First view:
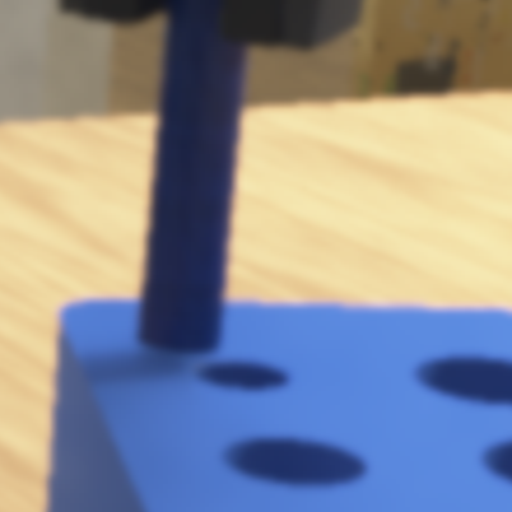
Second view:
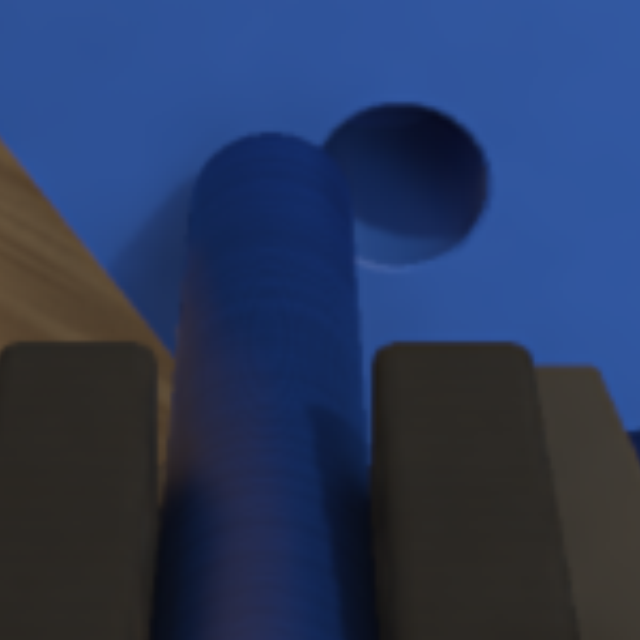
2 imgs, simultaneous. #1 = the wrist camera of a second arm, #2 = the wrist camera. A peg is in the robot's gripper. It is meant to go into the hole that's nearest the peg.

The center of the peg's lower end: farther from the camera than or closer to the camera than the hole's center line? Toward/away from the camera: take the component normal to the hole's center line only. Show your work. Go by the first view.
The first view: tip at (178, 342), hole at (240, 374)
The second view: tip at (271, 209), hole at (399, 187)
Let g be the gap along the axis, d the offset away from the first view's camera, and s the offset to the right in the first view
s ≈ -7.2 mm
In the first view it looks 2.9 mm out along the axis: 0.96 g + 0.29 d = 2.9
In the second view it looks 0.4 mm out along the axis: 0.42 g - 0.87 d - 0.26 s = 0.4
Solving: g = 2.2 mm, d = 2.7 mm
So: farther
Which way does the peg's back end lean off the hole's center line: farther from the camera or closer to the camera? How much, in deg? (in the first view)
3° farther
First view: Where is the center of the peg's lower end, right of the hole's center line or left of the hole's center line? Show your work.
Tip at (178, 342), hole at (240, 374)
Gap along the axis ≈ 2.2 mm
Pushed straight in, it lands at (177, 361)
Its miss has a component of 64.6 px left
Scale that way ≈ 9.01 px/mm
Offset = 64.6 / 9.01 = 7.2 mm
So: left
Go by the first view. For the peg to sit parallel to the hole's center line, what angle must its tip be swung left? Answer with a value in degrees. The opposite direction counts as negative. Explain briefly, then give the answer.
Tip at (178, 342)
30 mm back along its center line: (203, 78)
If it were straight, that would be at (198, 80)
The difference has a component of 4.7 px right
At about 9.09 px/mm, that's 4.7 / 9.09 = 0.5 mm
Its back end leans asin(0.5 / 30) = 1° that way, so its tip points left
So: -1
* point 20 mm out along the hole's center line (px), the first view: (254, 199)
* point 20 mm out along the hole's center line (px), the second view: (416, 347)
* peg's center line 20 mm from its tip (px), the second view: (268, 352)
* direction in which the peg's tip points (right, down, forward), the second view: [0.01, -0.26, 0.97]
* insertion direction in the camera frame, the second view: [0.00, -0.32, 0.95]
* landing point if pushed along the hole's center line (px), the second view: (271, 193)
